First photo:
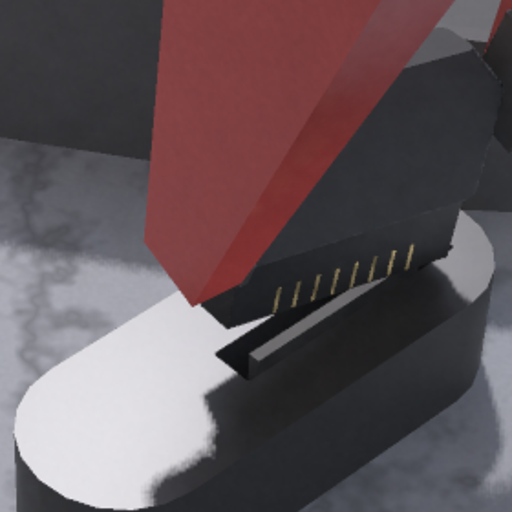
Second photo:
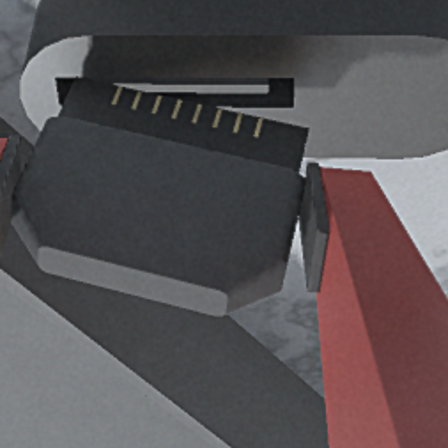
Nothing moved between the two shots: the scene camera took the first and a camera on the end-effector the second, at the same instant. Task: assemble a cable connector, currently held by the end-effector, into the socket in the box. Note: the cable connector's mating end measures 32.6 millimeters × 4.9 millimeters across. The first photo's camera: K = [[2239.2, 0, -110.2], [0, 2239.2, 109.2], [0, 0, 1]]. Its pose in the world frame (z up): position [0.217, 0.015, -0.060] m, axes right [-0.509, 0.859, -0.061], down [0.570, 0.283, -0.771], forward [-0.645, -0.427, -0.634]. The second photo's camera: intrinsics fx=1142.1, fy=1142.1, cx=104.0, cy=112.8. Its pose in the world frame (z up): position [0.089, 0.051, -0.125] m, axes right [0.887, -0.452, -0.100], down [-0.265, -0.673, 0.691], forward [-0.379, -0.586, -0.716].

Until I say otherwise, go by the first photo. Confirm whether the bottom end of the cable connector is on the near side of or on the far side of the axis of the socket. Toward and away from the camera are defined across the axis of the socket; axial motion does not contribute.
Near side
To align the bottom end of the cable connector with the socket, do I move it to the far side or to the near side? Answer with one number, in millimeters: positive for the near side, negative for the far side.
-2.0
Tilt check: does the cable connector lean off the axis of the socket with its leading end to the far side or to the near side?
Near side
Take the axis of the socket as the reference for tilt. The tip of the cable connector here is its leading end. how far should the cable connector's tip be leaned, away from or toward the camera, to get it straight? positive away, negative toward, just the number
+9°
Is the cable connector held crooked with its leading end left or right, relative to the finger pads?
Left
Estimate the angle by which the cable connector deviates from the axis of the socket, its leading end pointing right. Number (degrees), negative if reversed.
-7
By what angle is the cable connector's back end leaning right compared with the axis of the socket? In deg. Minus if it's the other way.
7
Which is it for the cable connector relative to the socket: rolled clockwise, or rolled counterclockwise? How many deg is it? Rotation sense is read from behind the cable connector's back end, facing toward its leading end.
Clockwise, 6°
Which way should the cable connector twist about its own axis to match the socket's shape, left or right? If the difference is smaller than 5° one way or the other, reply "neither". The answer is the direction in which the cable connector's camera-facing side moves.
Right
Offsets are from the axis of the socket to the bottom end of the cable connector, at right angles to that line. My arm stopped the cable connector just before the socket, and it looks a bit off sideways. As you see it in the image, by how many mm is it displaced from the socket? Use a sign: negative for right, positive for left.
+1.3 mm
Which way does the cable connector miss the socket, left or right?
left
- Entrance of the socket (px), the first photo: (336, 299)
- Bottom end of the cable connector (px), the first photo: (326, 282)
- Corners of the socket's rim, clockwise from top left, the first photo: (212, 353), (418, 222), (454, 247), (248, 381)
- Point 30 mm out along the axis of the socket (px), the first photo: (355, 96)
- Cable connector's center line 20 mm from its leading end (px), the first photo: (361, 134)
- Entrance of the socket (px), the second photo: (174, 92)
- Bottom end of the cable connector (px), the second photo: (189, 113)
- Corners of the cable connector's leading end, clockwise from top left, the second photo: (76, 74), (309, 126), (304, 151), (76, 99)
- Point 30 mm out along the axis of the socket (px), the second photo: (160, 259)
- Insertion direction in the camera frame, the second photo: [0.10, -0.69, 0.72]
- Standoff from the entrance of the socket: 4.5 mm
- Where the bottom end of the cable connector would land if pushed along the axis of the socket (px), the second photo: (191, 90)
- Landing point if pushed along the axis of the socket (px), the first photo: (323, 310)
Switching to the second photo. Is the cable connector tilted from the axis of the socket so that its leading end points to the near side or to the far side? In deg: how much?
Near side, 1°
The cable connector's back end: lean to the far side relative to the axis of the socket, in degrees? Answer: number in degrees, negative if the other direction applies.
1
